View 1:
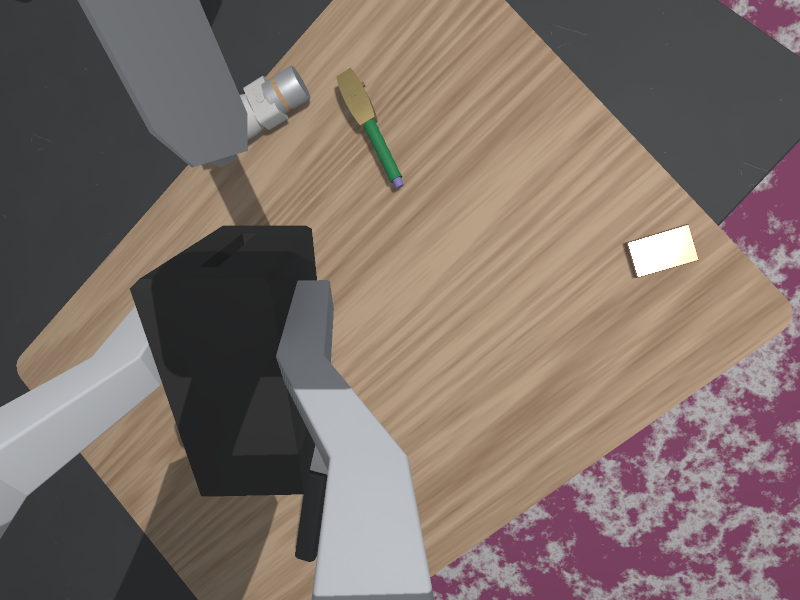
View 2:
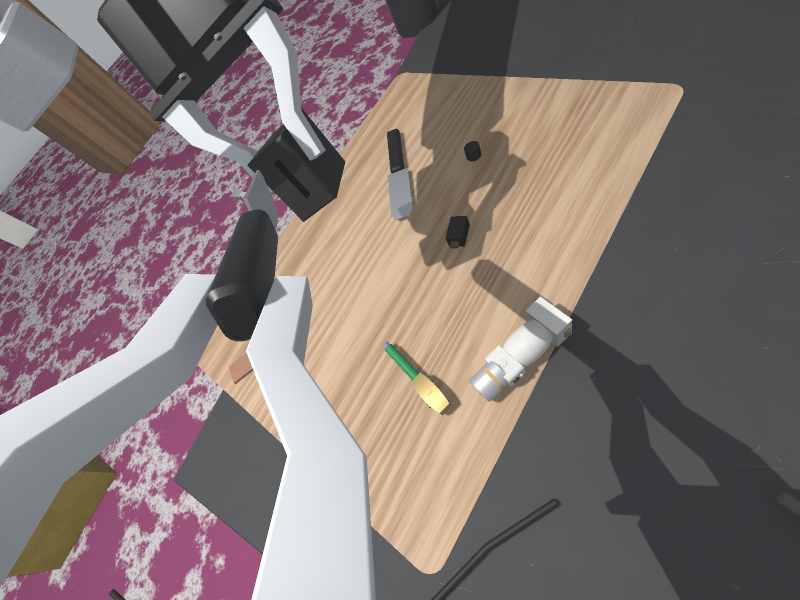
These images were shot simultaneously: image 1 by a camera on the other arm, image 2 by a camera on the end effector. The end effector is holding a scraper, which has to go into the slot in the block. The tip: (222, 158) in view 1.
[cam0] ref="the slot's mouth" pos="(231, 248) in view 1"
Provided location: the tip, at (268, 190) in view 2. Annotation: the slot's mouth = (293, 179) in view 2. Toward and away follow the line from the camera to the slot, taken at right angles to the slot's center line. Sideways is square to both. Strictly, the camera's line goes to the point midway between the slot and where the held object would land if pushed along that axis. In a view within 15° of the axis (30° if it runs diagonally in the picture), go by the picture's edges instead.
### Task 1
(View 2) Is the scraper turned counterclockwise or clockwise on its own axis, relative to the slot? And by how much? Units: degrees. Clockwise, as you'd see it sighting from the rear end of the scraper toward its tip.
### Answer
clockwise, 24°

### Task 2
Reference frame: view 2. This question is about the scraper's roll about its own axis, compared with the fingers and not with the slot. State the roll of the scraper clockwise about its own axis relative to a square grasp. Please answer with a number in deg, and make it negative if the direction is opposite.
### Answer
-15

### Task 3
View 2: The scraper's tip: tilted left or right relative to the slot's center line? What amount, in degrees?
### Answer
left, 4°

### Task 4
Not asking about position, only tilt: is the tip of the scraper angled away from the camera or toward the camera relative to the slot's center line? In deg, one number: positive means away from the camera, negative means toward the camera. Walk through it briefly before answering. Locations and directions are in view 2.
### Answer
Tip at (268, 190)
50 mm back along its center line: (262, 213)
If it were straight, that would be at (243, 231)
The difference has a component of 23.1 px toward the camera
At about 1.7 px/mm, that's 23.1 / 1.7 = 13.6 mm
Its rear end leans asin(13.6 / 50) = 16° that way, so its tip points away from the camera
Answer: 16

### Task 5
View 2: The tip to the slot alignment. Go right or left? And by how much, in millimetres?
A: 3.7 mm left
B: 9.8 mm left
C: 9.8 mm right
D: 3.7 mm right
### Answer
C
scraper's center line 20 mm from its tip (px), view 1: (175, 60)
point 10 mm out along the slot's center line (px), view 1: (224, 212)
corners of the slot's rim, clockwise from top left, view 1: (198, 267), (242, 233), (257, 233), (218, 266)
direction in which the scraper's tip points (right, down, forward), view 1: [0.28, 0.86, 0.44]
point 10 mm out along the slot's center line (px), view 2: (290, 186)
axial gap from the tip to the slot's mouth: 24.4 mm
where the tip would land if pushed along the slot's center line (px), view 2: (277, 174)
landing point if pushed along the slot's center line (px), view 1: (241, 257)

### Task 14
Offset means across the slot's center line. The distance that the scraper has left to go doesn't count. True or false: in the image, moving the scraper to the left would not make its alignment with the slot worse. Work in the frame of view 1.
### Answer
True

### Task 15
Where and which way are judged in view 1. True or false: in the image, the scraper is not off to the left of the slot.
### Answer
True

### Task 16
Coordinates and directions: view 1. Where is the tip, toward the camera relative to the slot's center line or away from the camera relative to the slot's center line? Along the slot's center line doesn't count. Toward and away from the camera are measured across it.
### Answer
toward

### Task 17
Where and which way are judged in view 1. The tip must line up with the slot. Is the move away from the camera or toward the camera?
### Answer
away
